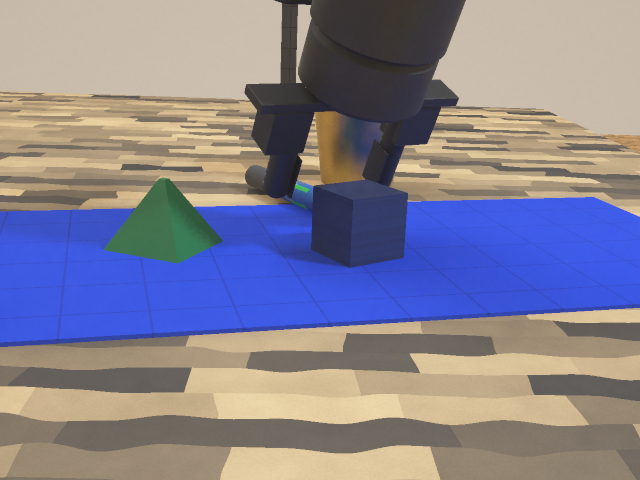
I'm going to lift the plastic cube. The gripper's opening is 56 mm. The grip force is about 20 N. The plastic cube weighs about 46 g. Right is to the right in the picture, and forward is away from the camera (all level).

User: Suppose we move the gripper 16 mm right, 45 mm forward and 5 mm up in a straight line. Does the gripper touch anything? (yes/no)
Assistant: no
